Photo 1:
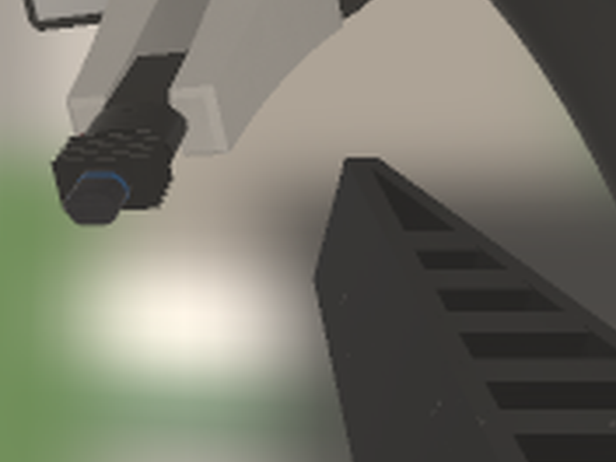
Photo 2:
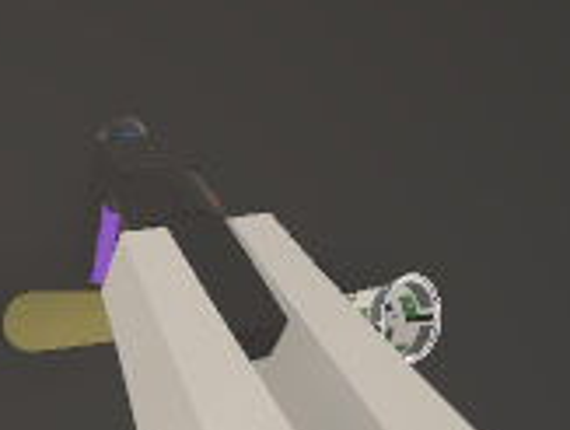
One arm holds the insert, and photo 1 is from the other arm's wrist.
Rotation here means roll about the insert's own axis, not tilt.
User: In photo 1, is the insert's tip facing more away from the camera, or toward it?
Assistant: Toward

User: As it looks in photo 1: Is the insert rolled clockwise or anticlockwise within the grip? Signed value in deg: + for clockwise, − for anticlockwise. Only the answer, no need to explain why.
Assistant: 1
